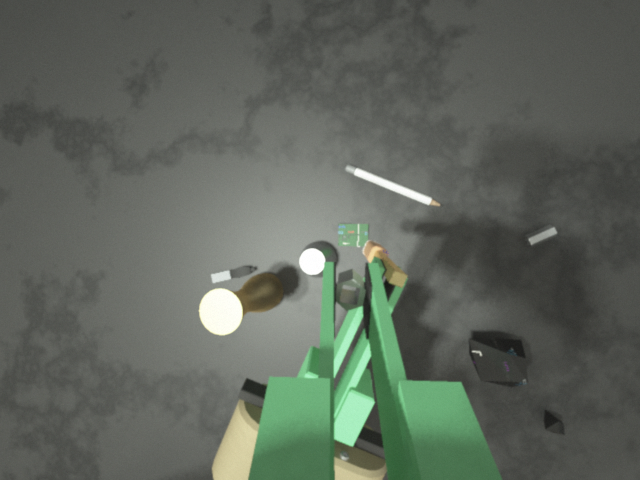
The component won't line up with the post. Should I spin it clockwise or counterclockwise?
Spin it 12° clockwise.
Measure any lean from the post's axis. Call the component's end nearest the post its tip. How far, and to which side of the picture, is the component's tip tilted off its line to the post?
3° to the right
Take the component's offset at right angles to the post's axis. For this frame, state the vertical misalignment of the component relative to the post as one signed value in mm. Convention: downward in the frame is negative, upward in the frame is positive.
-1.4 mm
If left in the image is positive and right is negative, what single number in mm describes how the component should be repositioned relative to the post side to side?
-22.0 mm
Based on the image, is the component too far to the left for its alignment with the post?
Yes
